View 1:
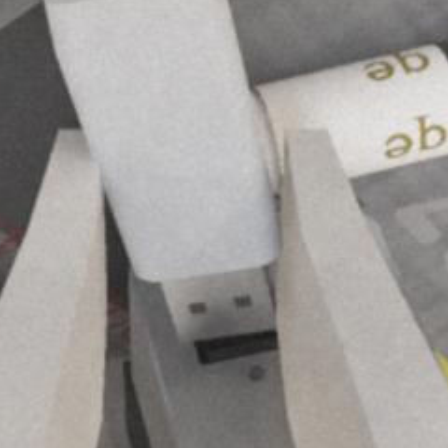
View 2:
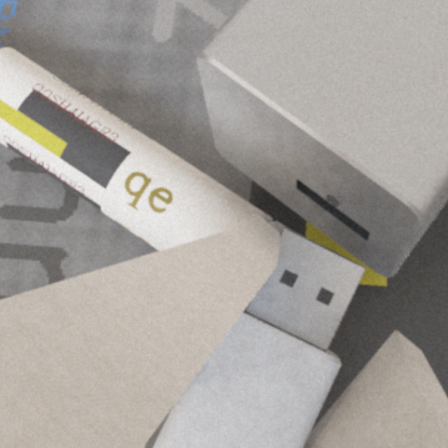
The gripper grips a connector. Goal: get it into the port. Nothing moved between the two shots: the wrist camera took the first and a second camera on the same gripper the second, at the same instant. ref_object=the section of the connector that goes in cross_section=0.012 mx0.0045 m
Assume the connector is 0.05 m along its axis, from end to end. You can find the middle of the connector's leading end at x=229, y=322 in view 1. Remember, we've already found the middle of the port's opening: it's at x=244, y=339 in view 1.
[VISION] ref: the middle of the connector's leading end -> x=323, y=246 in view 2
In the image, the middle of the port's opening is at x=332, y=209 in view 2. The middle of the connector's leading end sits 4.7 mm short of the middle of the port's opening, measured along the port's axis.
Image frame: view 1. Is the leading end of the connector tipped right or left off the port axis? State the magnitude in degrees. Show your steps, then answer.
Leading end at x=229, y=322
30 mm back along its center line: x=172, y=132
If it were straight, that would be at x=241, y=159
The difference has a component of 72.0 px left
At about 9.82 px/mm, that's 72.0 / 9.82 = 7.3 mm
Its back end leans asin(7.3 / 30) = 14° that way, so its leading end points right
=> 14° right
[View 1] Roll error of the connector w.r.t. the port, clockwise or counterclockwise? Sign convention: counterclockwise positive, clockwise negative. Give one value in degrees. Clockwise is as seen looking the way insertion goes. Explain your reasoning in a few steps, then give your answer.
Across its leading end, its midline runs from x=180, y=330 to x=279, y=315
Matched to the port, that would run from x=181, y=338 to x=277, y=306
So it's rolled about 14° clockwise
=> -14
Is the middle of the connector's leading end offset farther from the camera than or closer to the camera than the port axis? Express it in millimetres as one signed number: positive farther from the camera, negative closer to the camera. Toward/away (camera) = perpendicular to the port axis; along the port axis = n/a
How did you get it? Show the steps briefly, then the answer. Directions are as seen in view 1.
View 1: leading end at x=229, y=322, port at x=244, y=339
View 2: leading end at x=323, y=246, port at x=332, y=209
Let g be the gap along the axis, d the offset away from view 1's camera, and s the offset to the right in view 1
s ≈ -1.9 mm
In view 1 it looks 1.8 mm out along the axis: 0.54 g + 0.84 d + 0.01 s = 1.8
In view 2 it looks 4.5 mm out along the axis: 0.97 g + 0.23 d - 0.05 s = 4.5
Solving: g = 4.8 mm, d = -0.9 mm
=> -0.9
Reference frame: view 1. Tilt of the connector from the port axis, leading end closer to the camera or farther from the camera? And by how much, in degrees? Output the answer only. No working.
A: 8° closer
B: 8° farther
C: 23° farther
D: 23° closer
A
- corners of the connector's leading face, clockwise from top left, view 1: x=180, y=316, x=278, y=301, x=280, y=329, x=180, y=344
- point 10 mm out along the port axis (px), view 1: x=248, y=292
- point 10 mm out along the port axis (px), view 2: x=286, y=268
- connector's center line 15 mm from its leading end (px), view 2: x=273, y=351
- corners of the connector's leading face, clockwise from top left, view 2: x=281, y=225, x=285, y=226, x=366, y=267, x=360, y=264
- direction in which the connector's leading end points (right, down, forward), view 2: [0.44, -0.88, 0.17]
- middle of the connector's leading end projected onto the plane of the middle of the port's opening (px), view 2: x=344, y=218
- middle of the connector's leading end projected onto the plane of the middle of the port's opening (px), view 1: x=228, y=344
